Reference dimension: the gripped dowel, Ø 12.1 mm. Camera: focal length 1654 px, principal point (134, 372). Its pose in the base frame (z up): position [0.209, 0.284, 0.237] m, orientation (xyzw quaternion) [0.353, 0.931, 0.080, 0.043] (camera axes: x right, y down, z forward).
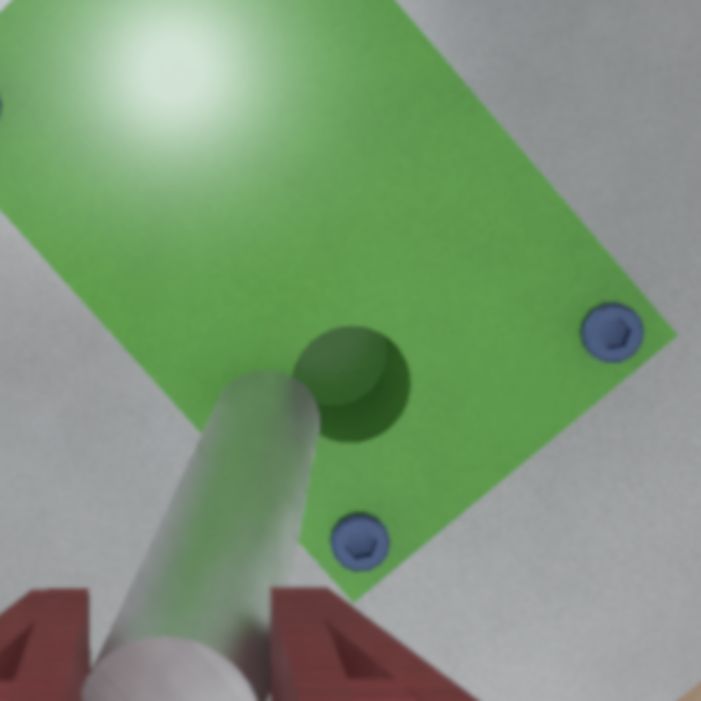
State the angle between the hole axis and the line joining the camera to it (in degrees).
12
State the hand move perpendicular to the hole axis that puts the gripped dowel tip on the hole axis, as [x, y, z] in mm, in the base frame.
[-9.9, 3.5, 0.0]
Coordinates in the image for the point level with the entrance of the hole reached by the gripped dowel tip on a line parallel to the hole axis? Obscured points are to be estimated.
(265, 418)
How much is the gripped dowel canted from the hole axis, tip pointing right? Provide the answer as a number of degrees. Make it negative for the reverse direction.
7
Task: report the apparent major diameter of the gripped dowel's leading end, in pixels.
107
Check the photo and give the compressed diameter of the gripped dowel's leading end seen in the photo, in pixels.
102
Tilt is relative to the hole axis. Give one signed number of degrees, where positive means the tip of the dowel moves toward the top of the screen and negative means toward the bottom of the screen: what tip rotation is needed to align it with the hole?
-2
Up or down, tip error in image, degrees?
Up 2°
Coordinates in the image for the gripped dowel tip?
(266, 421)
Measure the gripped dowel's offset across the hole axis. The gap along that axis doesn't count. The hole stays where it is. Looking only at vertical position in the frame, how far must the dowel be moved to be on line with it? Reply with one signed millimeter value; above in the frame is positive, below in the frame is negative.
+3.9 mm
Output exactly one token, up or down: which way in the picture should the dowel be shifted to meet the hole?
up
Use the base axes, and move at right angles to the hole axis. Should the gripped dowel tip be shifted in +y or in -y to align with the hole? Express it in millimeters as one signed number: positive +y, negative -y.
3.5
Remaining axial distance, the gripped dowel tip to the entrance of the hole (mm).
Unclear from nearly end-on: probably 0 to 6 mm. A side view would settle it.
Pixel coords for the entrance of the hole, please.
(351, 384)
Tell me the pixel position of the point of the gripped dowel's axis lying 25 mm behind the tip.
(246, 481)
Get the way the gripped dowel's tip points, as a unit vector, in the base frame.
[-0.12, 0.06, -0.99]
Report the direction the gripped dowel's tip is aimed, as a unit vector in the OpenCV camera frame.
[0.15, -0.21, 0.97]
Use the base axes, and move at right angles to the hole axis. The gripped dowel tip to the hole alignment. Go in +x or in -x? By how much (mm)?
9.9 mm -x
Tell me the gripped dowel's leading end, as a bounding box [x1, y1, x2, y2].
[213, 369, 319, 473]
